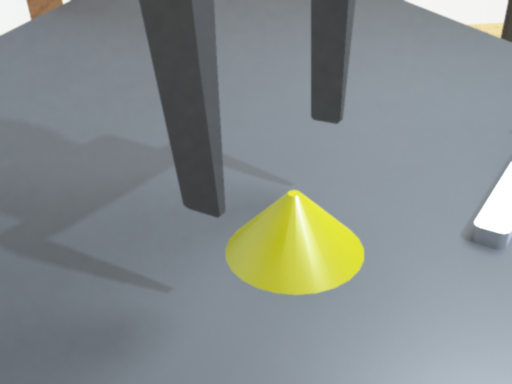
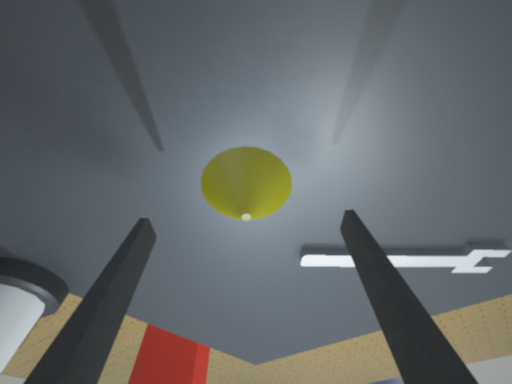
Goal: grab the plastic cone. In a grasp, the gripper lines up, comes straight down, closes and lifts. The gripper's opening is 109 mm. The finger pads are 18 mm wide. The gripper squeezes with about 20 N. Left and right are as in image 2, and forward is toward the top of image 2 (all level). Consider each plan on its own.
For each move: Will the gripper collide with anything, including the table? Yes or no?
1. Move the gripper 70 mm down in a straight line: Yes
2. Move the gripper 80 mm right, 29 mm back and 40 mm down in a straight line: Yes
